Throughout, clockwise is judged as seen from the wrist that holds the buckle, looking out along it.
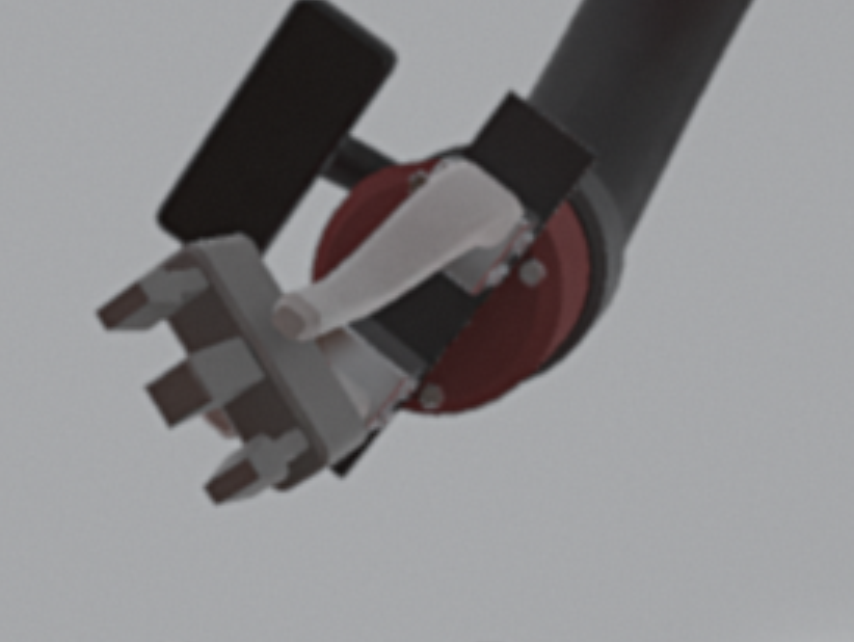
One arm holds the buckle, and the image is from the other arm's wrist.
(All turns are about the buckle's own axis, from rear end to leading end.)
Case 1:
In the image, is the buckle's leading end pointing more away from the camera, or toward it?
Toward
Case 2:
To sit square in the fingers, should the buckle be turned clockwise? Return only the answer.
Yes
